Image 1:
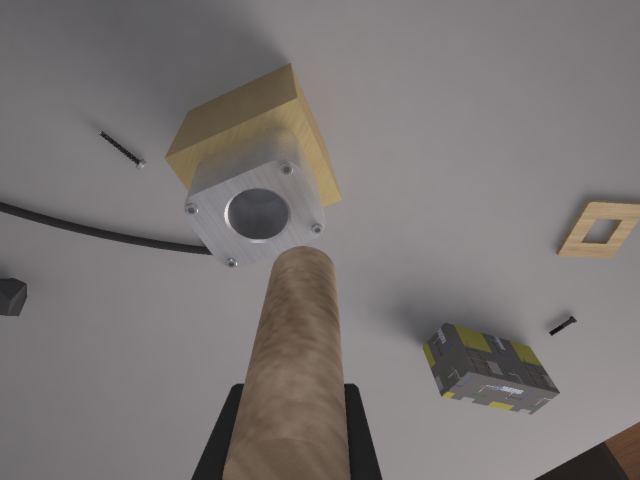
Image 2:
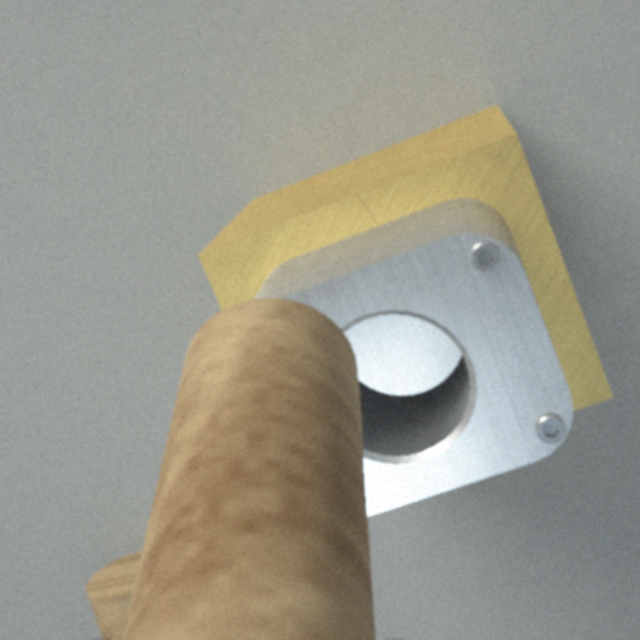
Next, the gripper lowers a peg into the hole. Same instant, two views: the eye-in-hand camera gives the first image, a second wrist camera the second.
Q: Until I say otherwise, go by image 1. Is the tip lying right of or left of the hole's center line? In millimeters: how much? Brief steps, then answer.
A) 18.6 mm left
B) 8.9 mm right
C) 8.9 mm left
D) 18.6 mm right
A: Tip at [303, 275], hole at [258, 216]
Gap along the axis ≈ 28.7 mm
Pushed straight in, it lands at [299, 235]
Its miss has a component of 40.6 px right
Scale that way ≈ 2.18 px/mm
Offset = 40.6 / 2.18 = 18.6 mm
Final answer: D

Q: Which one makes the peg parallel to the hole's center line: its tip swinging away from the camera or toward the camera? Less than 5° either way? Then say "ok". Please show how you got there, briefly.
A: If it were straight, the peg would be seen about 41° from end-on
It's seen about 29° from end-on
Its rear end leans 41 - 29 = 12° toward the camera, so its tip points away from the camera
Final answer: Toward

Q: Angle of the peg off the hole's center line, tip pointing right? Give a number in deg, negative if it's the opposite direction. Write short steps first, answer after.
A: Tip at [303, 275]
50 mm back along its center line: [297, 357]
If it were straight, that would be at [314, 380]
The difference has a component of 17.9 px left
At about 3.26 px/mm, that's 17.9 / 3.26 = 5.5 mm
Its rear end leans asin(5.5 / 50) = 6° that way, so its tip points right
Final answer: 6

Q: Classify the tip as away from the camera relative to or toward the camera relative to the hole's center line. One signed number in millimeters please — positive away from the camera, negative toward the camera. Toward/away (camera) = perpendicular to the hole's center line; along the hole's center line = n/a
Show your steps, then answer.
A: Image 1: tip at [303, 275], hole at [258, 216]
Image 2: tip at [271, 375], hole at [394, 388]
Let g be the gap along the axis, d the offset away from image 1's camera, and s the offset to the right in image 1
s ≈ 18.7 mm
In image 1 it looks 23.3 mm out along the axis: 0.54 g + 0.84 d - 0.08 s = 23.3
In image 2 it looks 0.1 mm out along the axis: 0.34 g - 0.94 d + 0.05 s = 0.1
Solving: g = 28.5 mm, d = 11.2 mm
Final answer: 11.2
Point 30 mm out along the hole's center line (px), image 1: [256, 258]
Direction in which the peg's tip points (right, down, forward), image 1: [0.00, -0.42, 0.91]
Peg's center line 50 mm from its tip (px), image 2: [253, 604]
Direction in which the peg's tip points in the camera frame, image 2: [0.00, -0.42, 0.91]
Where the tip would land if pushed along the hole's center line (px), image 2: [294, 323]

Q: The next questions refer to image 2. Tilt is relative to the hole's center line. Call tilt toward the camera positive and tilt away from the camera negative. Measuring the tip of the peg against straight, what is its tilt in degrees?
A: +10°

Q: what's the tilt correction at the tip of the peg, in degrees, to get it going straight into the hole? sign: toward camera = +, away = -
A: -10°
